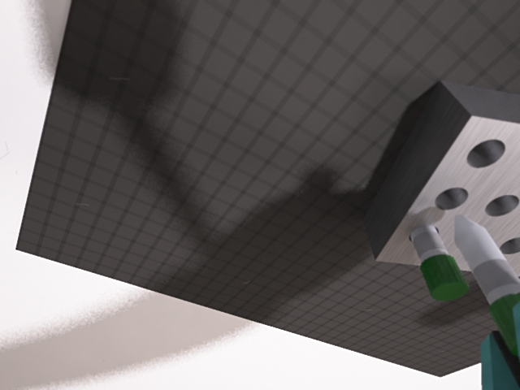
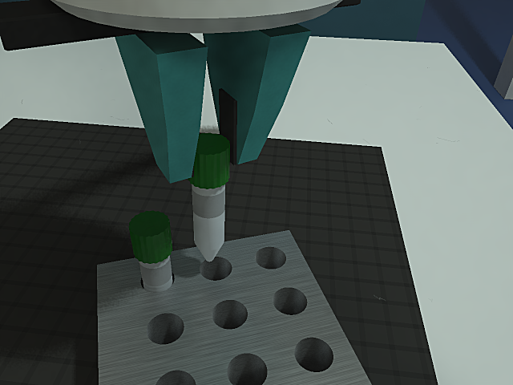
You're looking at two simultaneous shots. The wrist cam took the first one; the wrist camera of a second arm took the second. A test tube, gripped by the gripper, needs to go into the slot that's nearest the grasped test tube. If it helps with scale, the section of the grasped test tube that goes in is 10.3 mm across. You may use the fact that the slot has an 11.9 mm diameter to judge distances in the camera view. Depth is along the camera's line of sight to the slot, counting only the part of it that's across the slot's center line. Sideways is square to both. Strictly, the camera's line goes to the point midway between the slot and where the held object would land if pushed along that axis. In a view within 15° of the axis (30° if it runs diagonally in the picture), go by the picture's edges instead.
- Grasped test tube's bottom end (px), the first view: (458, 216)
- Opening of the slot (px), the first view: (451, 199)
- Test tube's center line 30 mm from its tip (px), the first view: (502, 288)
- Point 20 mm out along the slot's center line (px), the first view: (476, 240)
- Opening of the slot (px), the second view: (215, 268)
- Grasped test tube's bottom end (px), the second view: (209, 259)
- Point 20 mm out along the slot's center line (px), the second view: (214, 227)
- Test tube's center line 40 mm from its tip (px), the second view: (208, 163)
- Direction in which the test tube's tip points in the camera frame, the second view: [-0.05, 0.81, 0.59]
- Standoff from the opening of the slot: 7 mm
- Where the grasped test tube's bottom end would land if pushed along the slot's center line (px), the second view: (210, 272)
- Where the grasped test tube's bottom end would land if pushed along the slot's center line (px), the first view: (450, 204)
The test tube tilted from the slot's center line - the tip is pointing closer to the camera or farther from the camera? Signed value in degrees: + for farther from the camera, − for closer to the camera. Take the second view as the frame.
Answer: 0
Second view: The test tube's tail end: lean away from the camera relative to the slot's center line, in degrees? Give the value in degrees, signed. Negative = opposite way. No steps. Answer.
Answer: 0
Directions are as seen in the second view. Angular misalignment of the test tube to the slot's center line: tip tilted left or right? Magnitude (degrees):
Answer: Left, 1°
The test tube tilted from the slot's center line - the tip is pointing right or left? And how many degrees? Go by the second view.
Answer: Left, 1°
